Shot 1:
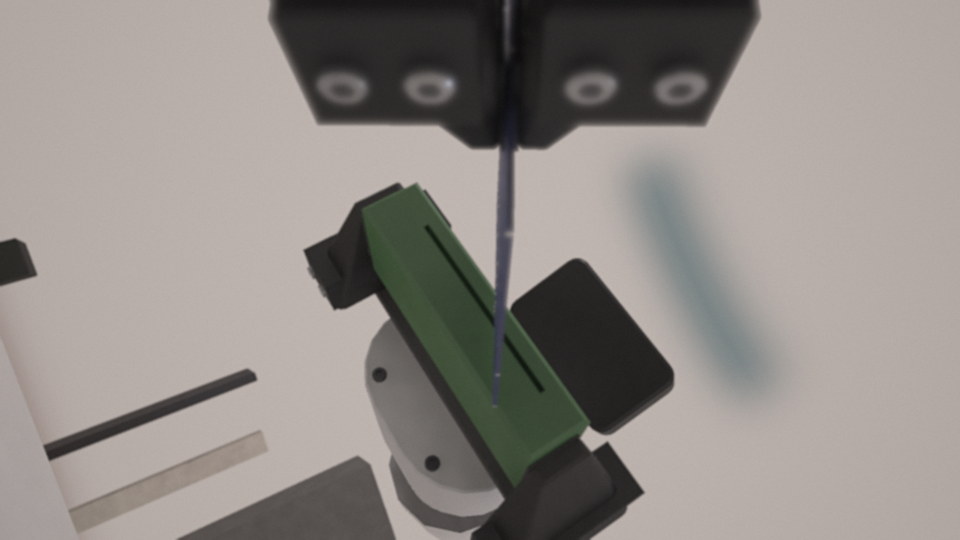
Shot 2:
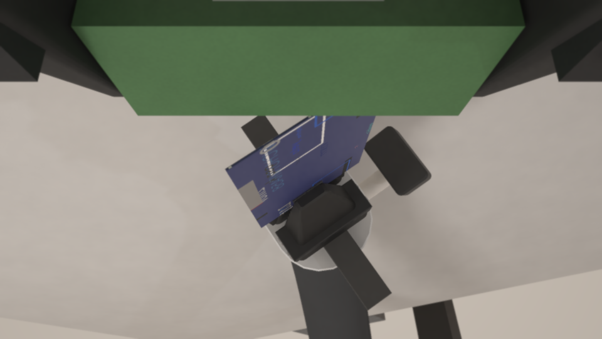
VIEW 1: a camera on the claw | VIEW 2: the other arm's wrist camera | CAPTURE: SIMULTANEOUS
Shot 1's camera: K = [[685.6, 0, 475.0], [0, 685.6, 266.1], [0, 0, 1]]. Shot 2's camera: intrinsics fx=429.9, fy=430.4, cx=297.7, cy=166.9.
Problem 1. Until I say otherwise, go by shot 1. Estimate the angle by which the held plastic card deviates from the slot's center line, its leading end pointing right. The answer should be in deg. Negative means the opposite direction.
2
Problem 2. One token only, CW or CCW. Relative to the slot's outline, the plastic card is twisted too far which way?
CW
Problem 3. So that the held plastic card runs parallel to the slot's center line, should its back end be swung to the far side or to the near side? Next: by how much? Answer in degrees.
far side, 3 degrees
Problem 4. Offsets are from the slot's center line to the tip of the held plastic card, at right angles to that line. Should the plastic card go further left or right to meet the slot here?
left
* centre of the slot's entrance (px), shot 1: (480, 303)
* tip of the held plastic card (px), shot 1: (496, 300)
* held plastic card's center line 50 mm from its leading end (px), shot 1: (503, 194)
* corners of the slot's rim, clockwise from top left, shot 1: (424, 228), (429, 226), (543, 387), (538, 391)
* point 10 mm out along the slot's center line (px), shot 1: (482, 285)
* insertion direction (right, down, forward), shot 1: [-0.03, 0.48, 0.88]
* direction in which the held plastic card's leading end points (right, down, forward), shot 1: [0.00, 0.43, 0.90]
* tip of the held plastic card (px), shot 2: (312, 114)
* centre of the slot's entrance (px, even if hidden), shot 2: (303, 98)
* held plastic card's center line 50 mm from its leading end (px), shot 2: (311, 170)
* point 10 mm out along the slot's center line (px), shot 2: (302, 116)
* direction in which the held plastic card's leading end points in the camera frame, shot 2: [-0.02, -0.30, -0.95]
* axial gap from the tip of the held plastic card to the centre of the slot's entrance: 0.32 cm
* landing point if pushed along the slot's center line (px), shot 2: (312, 108)
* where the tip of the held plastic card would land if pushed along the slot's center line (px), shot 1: (495, 305)
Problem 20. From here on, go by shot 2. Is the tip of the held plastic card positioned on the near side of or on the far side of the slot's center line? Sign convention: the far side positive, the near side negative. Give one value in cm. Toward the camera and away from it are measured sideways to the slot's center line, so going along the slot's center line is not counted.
-0.28
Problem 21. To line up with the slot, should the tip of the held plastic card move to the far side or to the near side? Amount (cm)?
far side, 0.28 cm
